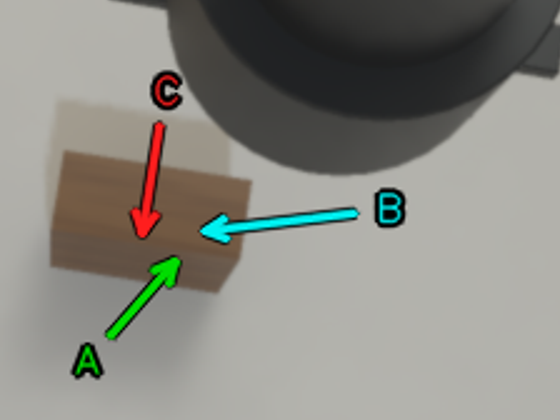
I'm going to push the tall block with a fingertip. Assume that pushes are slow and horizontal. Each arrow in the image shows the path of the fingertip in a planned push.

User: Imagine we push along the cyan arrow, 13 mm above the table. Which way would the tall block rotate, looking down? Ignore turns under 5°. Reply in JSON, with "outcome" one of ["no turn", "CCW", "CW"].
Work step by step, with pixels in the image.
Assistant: The push goes from (354, 213) to (205, 231).
In the image, it goes mostly left.
The center of mass is at (145, 226). Projected to the push's height, it's at (141, 239).
The push's line passes through the center of mass.
Pushing left, through the center of mass, slides it with almost no turn.
Answer: {"outcome": "no turn"}
